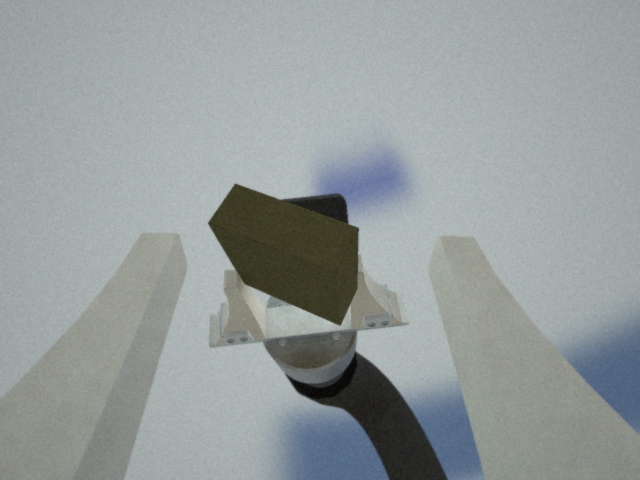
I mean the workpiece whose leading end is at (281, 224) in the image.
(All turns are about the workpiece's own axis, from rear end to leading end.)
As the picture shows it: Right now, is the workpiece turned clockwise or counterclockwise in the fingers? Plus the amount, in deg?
31 degrees clockwise
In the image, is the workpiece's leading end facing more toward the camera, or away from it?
Toward
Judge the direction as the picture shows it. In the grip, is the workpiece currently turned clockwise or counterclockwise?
Clockwise
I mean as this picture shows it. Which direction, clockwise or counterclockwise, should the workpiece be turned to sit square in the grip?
Counterclockwise
